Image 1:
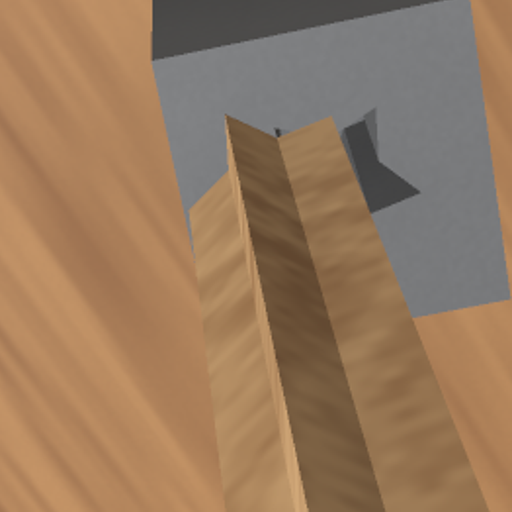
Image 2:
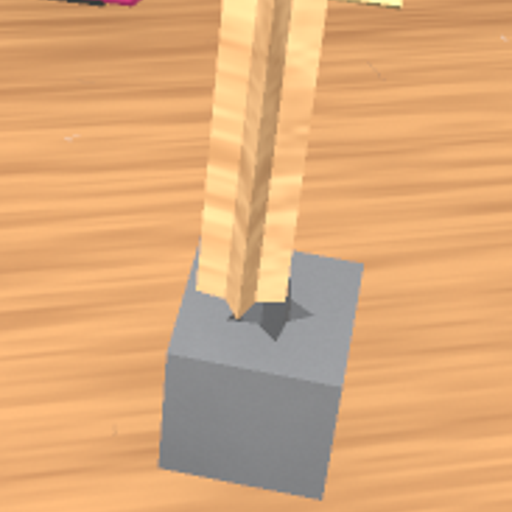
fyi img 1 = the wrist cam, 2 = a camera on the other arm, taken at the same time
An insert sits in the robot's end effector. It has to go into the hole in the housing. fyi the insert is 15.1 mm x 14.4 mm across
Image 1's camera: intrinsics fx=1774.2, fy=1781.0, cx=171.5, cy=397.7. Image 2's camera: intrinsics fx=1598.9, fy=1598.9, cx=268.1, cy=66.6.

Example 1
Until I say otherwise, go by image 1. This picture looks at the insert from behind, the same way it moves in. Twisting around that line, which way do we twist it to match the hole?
Counterclockwise.

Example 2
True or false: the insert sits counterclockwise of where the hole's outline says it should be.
False.

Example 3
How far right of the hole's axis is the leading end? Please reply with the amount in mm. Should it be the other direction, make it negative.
-5.6

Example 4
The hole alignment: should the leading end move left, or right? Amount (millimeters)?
right, 5.6 mm

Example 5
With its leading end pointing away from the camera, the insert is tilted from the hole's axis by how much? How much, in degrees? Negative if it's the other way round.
0

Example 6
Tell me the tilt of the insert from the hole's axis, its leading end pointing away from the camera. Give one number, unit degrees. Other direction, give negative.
0

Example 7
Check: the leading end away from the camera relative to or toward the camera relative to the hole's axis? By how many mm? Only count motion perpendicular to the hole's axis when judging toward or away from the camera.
toward, 4.7 mm

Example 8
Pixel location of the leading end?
(274, 185)

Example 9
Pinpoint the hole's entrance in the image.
(336, 183)

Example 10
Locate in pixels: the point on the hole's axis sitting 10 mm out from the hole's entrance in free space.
(346, 219)

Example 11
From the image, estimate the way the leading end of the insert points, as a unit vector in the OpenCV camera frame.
[-0.03, -0.43, 0.90]

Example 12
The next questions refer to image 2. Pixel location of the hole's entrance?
(268, 306)

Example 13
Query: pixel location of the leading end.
(242, 285)

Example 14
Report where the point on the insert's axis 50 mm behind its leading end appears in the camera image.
(269, 50)

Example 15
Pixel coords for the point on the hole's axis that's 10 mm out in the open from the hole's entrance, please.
(274, 267)

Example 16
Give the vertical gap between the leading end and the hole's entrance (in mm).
10.2 mm

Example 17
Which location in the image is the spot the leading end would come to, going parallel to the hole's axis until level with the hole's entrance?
(237, 326)

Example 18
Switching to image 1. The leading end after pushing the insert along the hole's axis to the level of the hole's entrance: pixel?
(268, 150)
